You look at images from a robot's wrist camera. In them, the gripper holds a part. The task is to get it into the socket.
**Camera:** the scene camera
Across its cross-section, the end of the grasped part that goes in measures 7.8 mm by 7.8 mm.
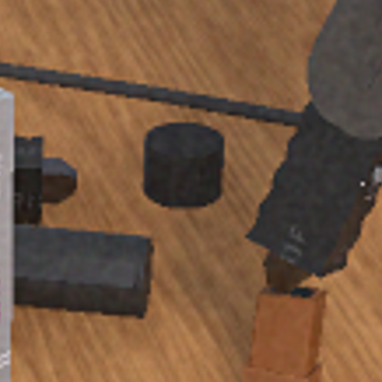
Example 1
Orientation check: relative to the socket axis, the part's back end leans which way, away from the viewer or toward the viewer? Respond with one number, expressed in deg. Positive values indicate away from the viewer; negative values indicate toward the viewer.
-3

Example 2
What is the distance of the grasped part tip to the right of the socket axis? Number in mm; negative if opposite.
-2.7

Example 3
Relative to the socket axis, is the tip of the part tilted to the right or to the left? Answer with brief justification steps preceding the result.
Tip at x=279, y=287
30 mm back along its center line: x=343, y=149
If it were straight, that would be at x=299, y=135
The difference has a component of 45.8 px to the right
At about 5.33 px/mm, that's 45.8 / 5.33 = 8.6 mm
Its back end leans asin(8.6 / 30) = 17° that way, so its tip points to the left
=> left

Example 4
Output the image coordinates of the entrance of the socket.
x=293, y=290

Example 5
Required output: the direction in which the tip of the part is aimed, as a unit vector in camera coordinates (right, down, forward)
[-0.36, 0.86, 0.35]

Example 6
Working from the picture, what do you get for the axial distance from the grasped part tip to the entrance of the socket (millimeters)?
3.5

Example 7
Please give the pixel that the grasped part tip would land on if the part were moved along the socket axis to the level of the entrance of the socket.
x=276, y=304

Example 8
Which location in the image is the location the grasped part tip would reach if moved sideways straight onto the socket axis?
x=295, y=273
